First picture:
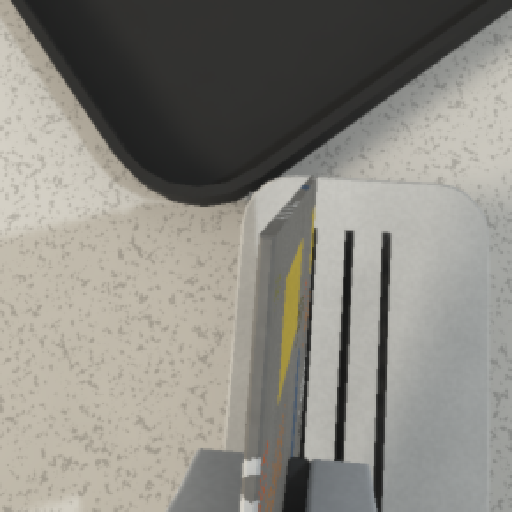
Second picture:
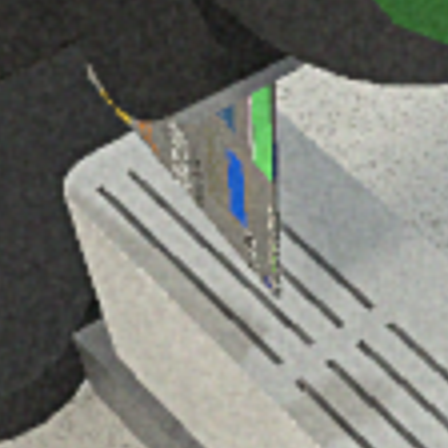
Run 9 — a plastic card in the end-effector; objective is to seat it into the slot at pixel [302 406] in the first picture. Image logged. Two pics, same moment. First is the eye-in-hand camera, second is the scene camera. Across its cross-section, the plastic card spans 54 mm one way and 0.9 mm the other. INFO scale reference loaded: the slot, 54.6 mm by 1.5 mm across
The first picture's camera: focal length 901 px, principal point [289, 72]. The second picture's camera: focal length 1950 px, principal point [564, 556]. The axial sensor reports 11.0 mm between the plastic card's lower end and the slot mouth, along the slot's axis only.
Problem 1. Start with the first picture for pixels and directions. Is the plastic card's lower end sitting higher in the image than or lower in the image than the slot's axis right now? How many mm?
6.3 mm higher
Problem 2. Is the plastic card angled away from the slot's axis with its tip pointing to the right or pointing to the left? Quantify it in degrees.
1 degree right
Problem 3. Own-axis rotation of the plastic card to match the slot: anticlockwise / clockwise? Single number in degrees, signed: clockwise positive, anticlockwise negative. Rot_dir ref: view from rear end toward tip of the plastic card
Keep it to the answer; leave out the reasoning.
-1
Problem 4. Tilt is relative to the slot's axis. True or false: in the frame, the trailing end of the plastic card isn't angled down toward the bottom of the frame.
False
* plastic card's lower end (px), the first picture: [302, 363]
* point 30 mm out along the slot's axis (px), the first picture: [293, 419]
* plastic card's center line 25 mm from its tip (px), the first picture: [293, 415]
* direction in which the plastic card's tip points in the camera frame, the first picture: [0.06, 0.08, 1.00]
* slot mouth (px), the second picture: [216, 254]
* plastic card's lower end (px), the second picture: [182, 185]
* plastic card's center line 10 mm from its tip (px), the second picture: [179, 146]
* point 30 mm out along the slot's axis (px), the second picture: [181, 113]
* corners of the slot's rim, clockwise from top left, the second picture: [127, 175], [135, 171], [312, 339], [305, 344]
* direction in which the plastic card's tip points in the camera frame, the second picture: [-0.11, 0.45, 0.89]
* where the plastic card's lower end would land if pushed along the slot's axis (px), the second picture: [195, 234]
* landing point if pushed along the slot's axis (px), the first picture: [304, 362]
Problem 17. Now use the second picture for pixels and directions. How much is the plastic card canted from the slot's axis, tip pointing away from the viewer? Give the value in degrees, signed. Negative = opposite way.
+12
